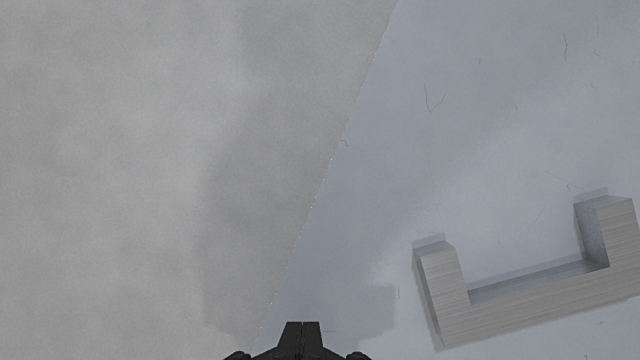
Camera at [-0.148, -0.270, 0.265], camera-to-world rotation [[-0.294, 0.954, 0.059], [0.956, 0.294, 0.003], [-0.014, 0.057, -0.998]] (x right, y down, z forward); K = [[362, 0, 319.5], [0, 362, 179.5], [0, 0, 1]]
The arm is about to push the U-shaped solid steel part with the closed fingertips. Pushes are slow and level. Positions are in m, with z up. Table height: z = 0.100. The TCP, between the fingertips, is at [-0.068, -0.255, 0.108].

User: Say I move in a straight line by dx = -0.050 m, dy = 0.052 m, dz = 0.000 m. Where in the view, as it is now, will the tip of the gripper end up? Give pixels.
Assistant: [449, 268]

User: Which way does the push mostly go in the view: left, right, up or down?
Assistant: right

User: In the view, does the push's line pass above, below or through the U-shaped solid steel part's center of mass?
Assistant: Above it

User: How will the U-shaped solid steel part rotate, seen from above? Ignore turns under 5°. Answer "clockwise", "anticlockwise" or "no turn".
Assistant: clockwise
